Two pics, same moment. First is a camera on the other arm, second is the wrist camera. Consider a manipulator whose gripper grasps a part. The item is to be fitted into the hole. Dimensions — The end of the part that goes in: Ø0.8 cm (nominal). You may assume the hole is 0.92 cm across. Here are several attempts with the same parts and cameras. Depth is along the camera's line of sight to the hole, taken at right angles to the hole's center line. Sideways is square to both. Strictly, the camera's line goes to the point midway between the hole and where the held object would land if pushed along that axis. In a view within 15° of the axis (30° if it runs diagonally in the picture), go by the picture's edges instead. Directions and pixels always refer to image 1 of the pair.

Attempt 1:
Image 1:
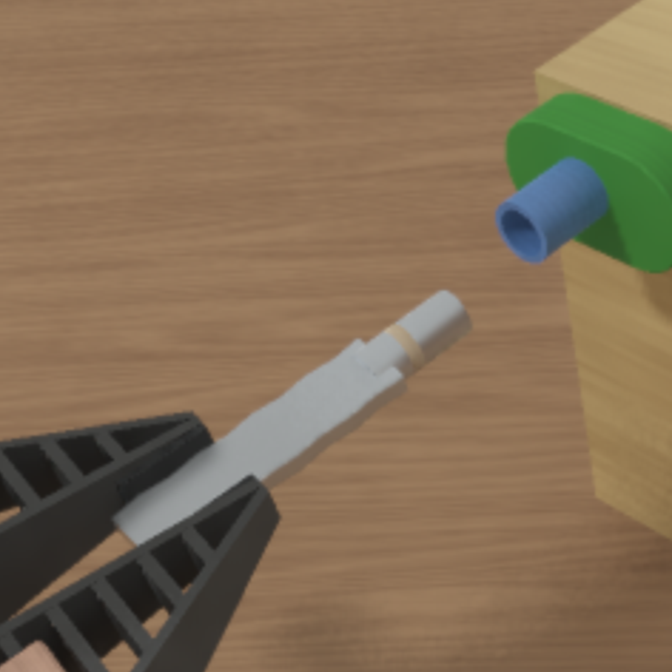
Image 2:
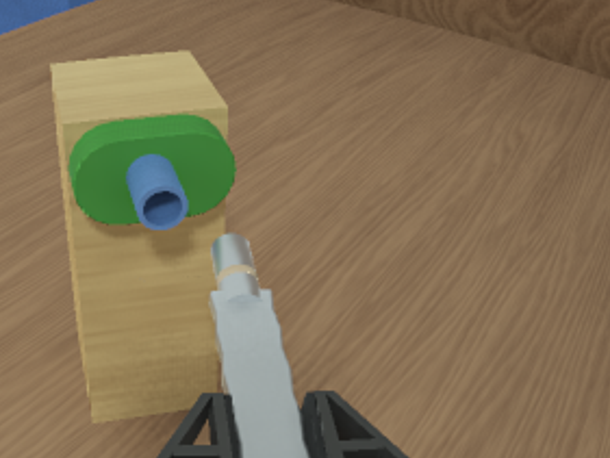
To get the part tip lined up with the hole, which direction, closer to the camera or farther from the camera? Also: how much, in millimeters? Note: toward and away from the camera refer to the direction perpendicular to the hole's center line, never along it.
farther, 9.2 mm

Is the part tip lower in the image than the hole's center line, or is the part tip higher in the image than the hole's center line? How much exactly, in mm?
lower, 3.8 mm

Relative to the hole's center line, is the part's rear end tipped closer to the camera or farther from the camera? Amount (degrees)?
farther, 9°
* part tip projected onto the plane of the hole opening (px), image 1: (558, 233)
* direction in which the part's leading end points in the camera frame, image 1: [0.71, -0.53, 0.46]

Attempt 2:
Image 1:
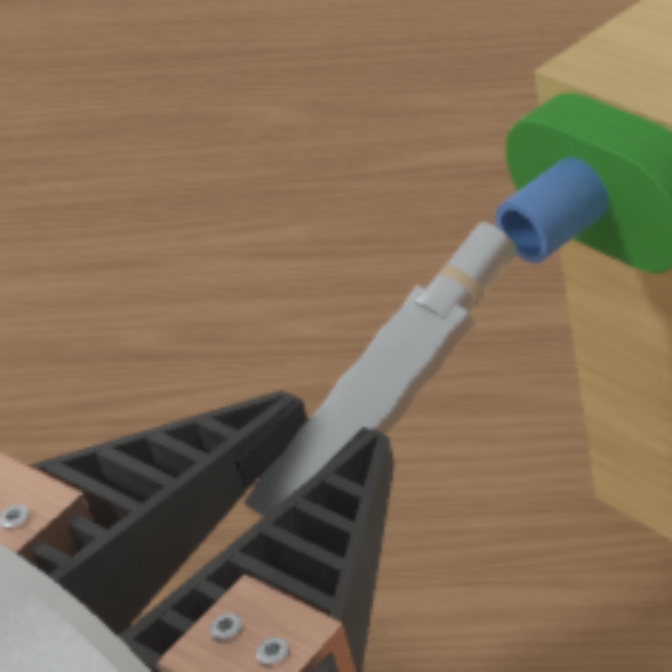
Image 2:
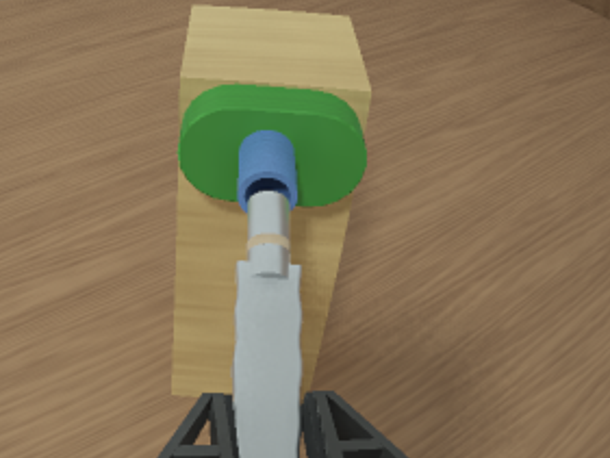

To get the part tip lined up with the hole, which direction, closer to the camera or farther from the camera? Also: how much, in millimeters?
farther, 1.4 mm

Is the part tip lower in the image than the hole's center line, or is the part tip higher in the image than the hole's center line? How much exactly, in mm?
higher, 1.6 mm

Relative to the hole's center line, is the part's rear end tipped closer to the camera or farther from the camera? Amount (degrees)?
farther, 12°
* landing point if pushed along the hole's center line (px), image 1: (519, 223)
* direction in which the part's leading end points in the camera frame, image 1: [0.56, -0.73, 0.39]

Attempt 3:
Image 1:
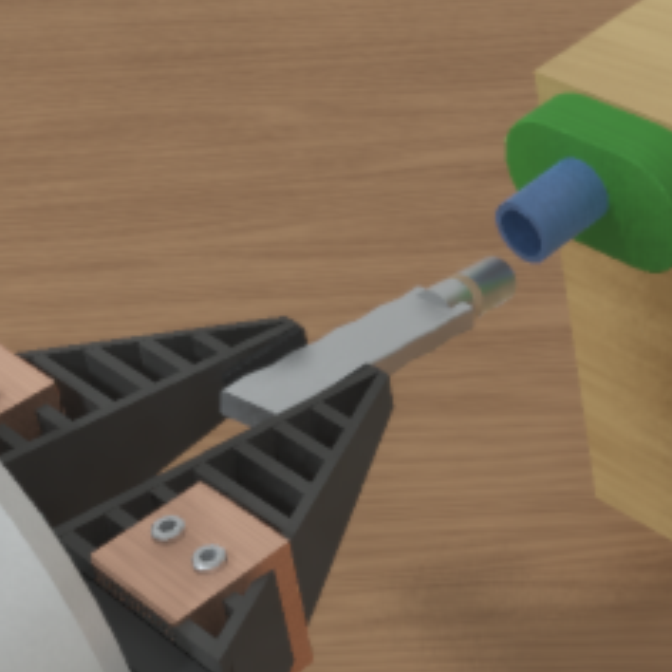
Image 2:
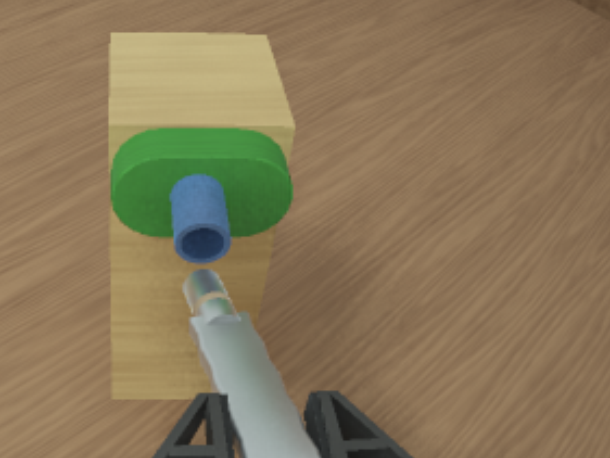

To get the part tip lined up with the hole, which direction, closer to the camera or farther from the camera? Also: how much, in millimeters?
closer, 4.1 mm

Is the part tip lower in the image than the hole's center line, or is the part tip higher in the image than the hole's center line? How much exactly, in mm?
lower, 3.8 mm

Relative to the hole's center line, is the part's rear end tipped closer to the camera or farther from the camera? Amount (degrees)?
closer, 18°
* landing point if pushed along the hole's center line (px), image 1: (524, 258)
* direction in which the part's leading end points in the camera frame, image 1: [0.52, -0.28, 0.81]

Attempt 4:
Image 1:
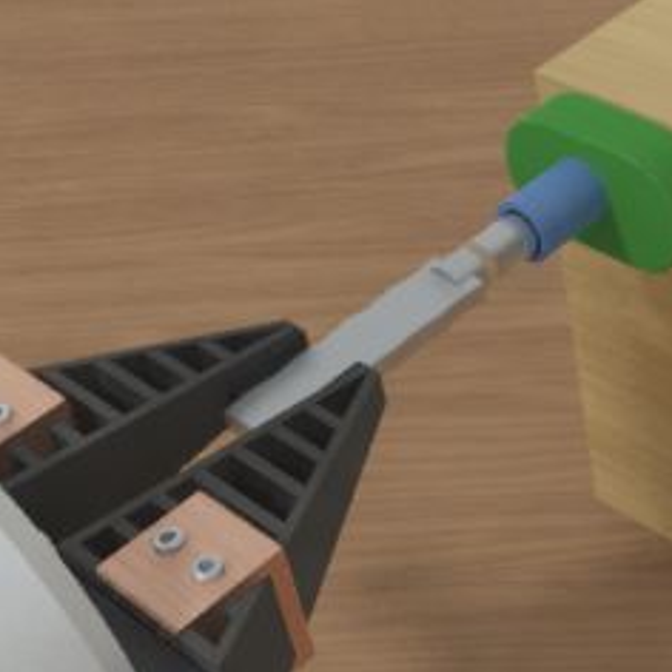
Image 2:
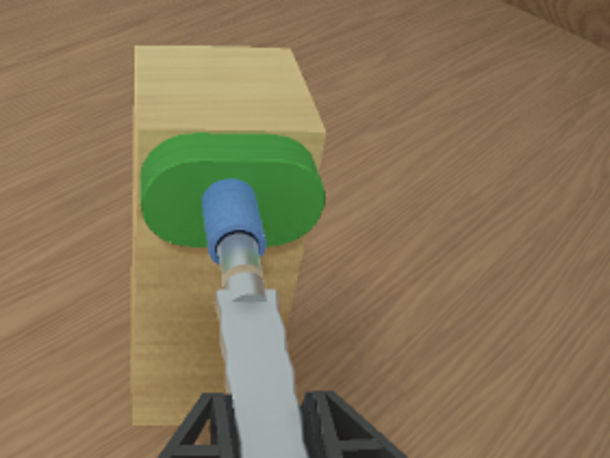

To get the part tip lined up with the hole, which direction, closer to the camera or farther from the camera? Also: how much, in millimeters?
0.0 mm

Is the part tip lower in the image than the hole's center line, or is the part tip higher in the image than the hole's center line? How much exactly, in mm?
0.0 mm

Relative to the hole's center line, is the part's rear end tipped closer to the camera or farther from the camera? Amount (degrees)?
0°
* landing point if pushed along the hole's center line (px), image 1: (521, 233)
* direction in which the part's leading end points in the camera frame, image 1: [0.64, -0.49, 0.59]

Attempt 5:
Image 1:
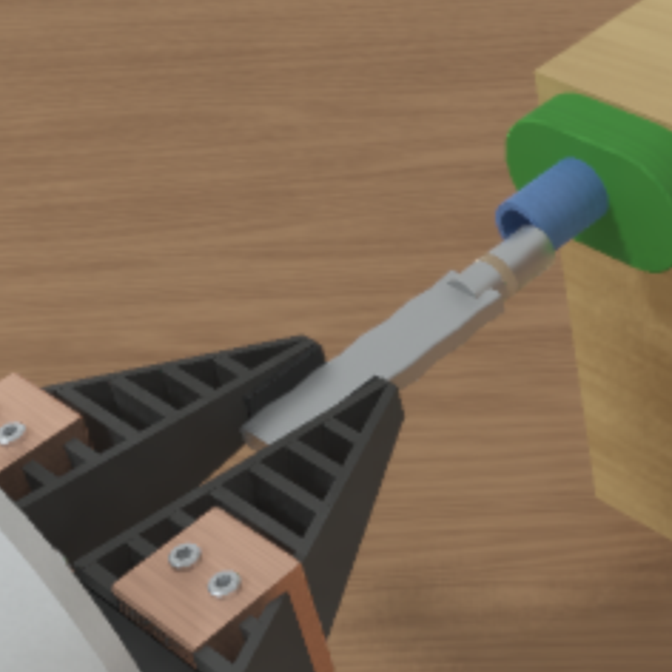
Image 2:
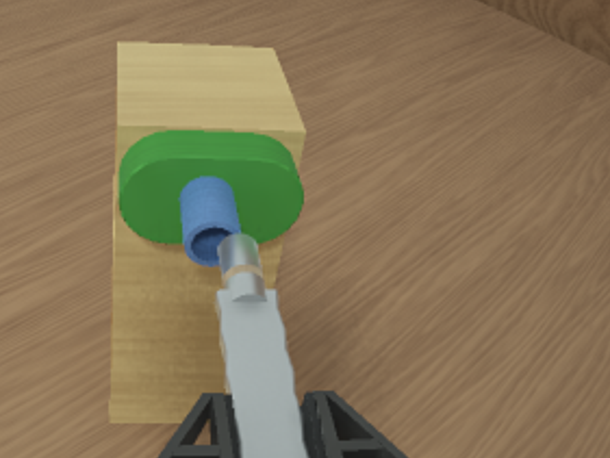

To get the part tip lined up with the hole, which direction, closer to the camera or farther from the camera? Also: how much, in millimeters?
farther, 3.4 mm

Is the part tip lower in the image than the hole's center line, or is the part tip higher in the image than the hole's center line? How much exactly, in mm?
lower, 3.4 mm

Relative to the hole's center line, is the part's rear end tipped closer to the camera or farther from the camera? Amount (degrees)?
0°
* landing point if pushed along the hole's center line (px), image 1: (541, 242)
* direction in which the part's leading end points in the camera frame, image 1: [0.64, -0.49, 0.59]

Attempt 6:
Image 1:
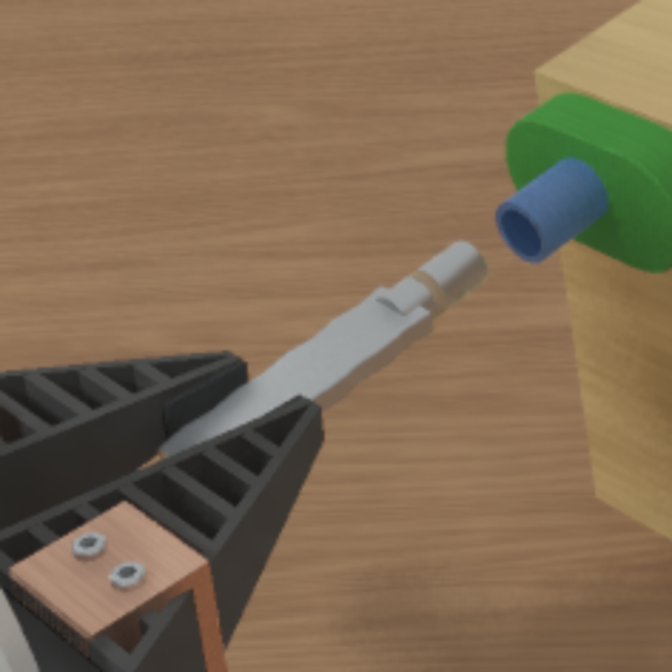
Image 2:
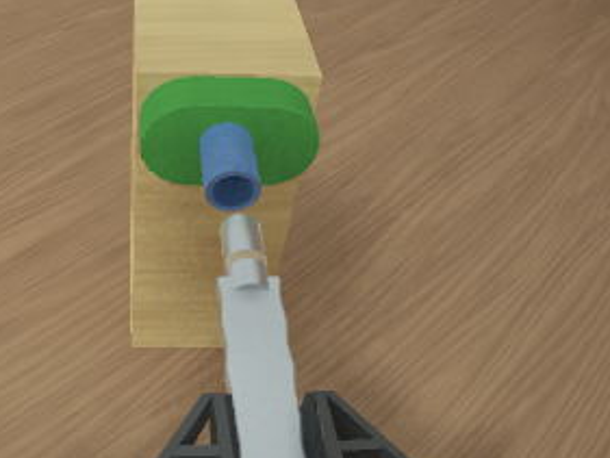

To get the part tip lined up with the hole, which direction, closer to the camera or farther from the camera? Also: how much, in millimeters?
farther, 1.1 mm

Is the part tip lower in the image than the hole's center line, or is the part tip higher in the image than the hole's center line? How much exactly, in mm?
higher, 1.2 mm

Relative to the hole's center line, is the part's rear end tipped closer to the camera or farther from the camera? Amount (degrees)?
0°
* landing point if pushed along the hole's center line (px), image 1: (519, 225)
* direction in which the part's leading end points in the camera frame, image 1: [0.64, -0.49, 0.59]
